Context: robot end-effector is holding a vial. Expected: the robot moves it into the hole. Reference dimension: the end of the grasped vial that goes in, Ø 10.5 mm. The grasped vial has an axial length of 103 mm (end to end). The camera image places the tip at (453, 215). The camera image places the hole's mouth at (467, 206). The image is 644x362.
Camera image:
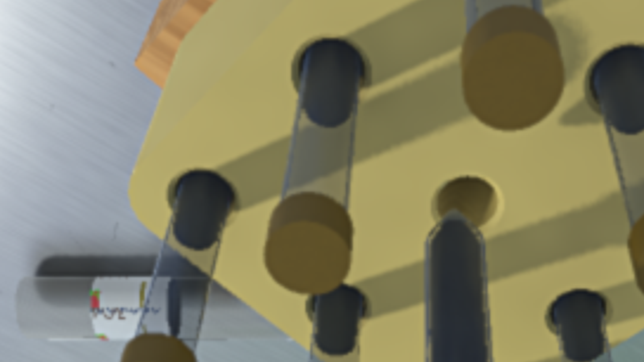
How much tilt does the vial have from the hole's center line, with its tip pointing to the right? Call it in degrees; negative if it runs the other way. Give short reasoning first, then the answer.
Tip at (453, 215)
30 mm back along its center line: (457, 319)
If it were straight, that would be at (457, 319)
The difference has a component of 0.0 px to the left
At about 6.17 px/mm, that's 0.0 / 6.17 = 0.0 mm
Its back end leans asin(0.0 / 30) = 0° that way
=> 0
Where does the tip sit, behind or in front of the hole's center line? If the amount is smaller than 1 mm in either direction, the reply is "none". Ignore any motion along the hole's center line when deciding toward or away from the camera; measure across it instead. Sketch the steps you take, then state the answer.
Tip at (453, 215), hole at (467, 206)
Gap along the axis ≈ 18.1 mm
Pushed straight in, it lands at (451, 163)
Its miss has a component of 44.2 px toward the viewer
Scale that way ≈ 4.48 px/mm
Offset = 44.2 / 4.48 = 9.9 mm
=> in front
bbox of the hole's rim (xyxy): [436, 178, 498, 232]
